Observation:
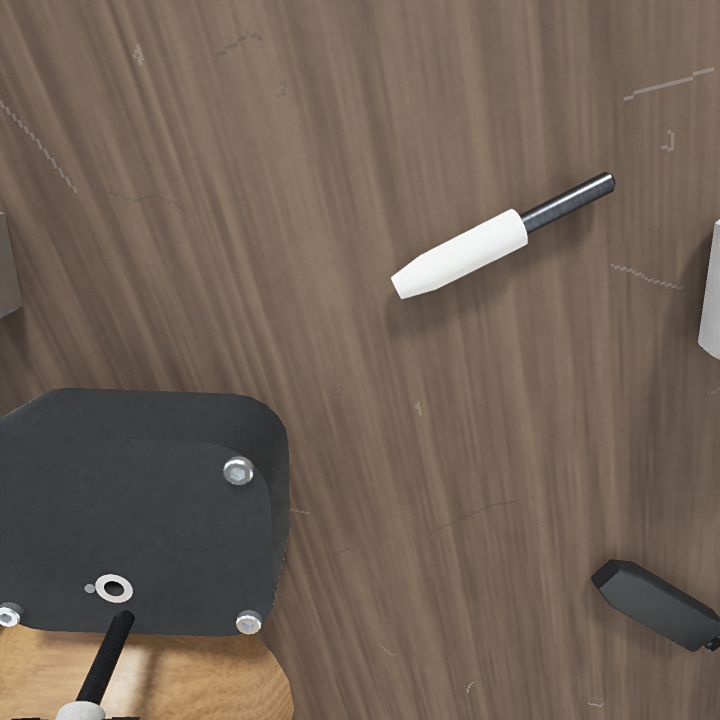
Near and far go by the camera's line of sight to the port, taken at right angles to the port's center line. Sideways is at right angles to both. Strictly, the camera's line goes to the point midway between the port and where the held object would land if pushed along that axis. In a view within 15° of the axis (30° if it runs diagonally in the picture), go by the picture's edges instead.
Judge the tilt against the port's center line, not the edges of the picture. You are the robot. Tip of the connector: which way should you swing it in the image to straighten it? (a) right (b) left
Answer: a
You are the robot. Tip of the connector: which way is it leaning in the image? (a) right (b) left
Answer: b
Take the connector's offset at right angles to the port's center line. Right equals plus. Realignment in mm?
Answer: -4.8 mm
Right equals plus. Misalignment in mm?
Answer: 4.8 mm
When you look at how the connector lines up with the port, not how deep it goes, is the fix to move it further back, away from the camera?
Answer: No
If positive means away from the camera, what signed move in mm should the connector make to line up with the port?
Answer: -0.7 mm
